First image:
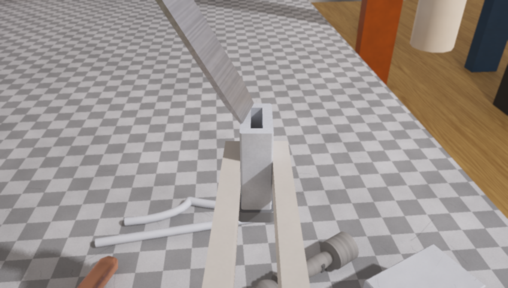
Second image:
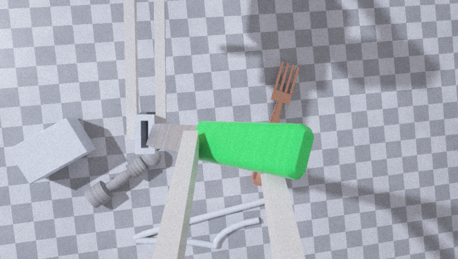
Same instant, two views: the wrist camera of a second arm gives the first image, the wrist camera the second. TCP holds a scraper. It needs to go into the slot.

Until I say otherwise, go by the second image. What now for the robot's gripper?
Swing the scraper's rear end 29 deg left, pivoting on its tip. Roll it 21 deg counterclockwise, as seen from its rear end. Shift the scraper 3 mm left. Then guide it straight in.
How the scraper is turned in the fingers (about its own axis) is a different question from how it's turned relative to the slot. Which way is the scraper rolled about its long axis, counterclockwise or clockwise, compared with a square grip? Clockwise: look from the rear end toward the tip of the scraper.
Clockwise
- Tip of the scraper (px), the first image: x=247, y=113
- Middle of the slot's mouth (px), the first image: x=256, y=117
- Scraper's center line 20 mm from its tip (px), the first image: x=214, y=61
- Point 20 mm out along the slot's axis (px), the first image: x=256, y=58
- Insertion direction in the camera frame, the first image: [0.00, 0.86, 0.52]
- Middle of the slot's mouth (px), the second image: x=144, y=134
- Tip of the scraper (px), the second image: x=150, y=134
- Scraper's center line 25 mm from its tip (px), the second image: x=172, y=137
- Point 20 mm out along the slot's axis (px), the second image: x=140, y=136
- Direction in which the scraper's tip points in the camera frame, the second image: [-0.61, -0.04, 0.79]
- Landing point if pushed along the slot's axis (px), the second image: x=150, y=134
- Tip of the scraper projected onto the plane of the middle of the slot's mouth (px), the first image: x=247, y=116
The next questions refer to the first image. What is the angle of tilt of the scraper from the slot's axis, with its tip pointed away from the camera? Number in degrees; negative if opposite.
-1
